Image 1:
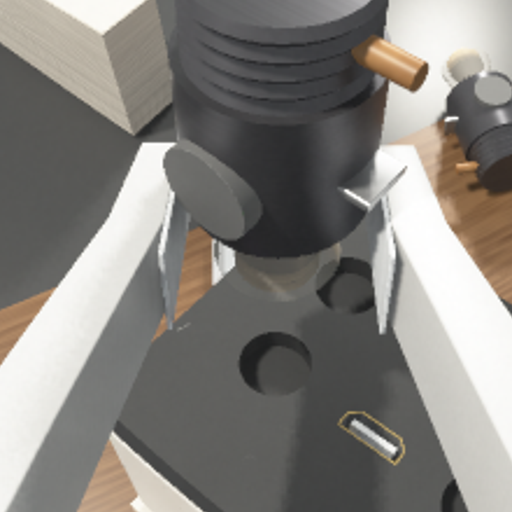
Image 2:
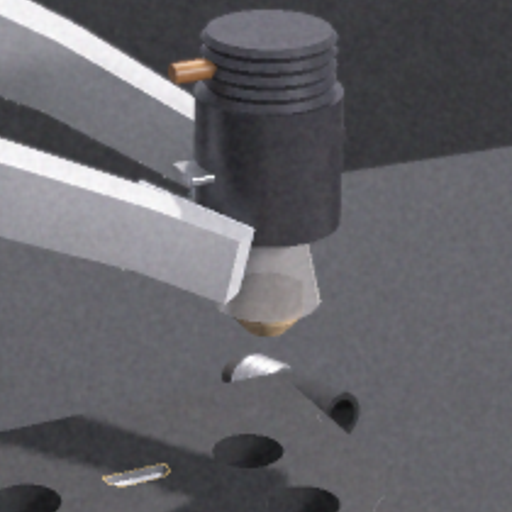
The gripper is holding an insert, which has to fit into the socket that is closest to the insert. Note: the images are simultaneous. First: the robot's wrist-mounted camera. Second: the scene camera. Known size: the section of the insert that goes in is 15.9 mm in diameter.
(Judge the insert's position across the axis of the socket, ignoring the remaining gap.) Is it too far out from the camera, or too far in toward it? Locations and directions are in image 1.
Too far out from the camera, 4 mm.

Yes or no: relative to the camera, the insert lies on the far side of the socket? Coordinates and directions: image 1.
Yes
